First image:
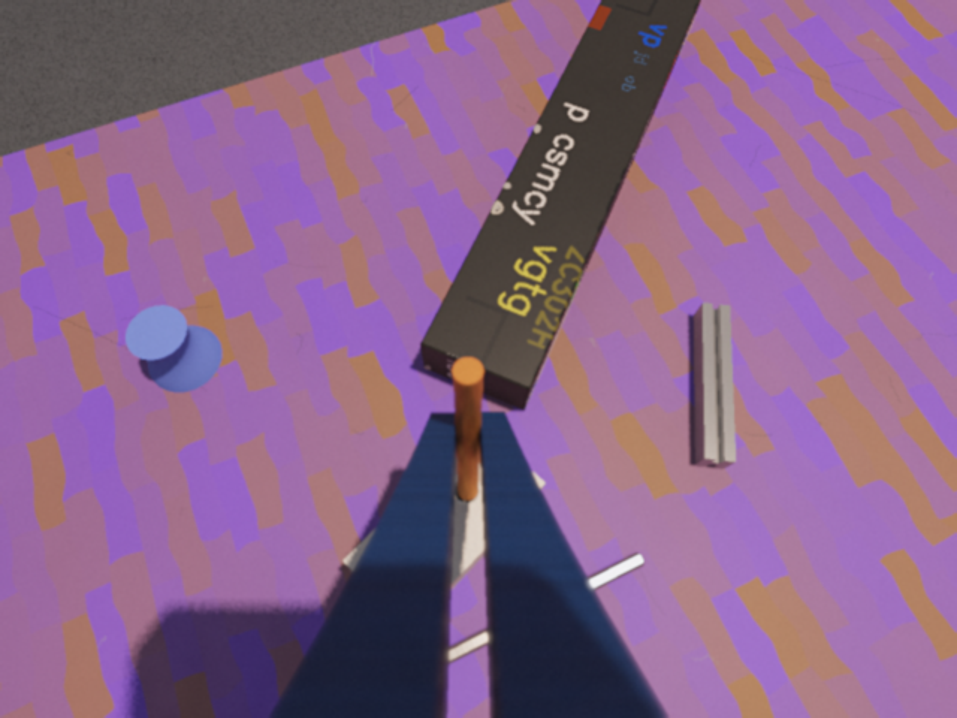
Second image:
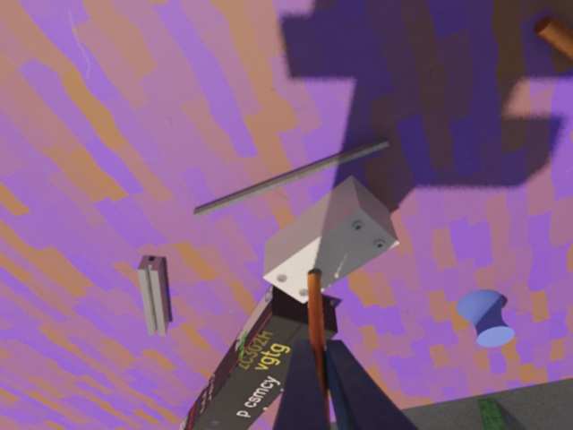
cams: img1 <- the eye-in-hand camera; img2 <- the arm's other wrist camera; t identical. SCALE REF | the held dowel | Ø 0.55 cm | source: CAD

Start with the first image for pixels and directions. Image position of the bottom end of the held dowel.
(468, 490)
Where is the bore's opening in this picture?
(465, 491)
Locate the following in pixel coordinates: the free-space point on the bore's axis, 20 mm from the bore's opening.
(465, 475)
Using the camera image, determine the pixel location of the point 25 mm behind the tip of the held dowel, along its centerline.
(468, 454)
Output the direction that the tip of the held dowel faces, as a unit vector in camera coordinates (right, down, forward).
[-0.01, 0.51, 0.86]
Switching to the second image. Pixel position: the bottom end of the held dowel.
(313, 277)
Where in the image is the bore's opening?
(314, 274)
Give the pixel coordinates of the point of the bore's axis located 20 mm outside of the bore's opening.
(318, 314)
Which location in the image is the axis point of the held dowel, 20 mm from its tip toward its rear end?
(316, 323)
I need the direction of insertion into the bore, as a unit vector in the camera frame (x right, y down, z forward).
[0.00, -0.63, 0.78]
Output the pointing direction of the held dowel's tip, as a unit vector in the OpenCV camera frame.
[0.00, -0.73, 0.68]
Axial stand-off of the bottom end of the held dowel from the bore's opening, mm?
2.1 mm
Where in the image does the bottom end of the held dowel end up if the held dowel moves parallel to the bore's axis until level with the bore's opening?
(313, 273)
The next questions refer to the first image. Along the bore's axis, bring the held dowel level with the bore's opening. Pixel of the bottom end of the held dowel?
(468, 492)
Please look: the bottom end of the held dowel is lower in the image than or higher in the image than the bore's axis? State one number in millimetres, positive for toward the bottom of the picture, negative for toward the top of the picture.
+0.2
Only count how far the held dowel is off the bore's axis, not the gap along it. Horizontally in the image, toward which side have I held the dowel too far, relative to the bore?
The right.
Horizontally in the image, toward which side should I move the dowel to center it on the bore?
The left.
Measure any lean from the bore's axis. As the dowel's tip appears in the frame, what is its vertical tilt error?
Tip tilted down
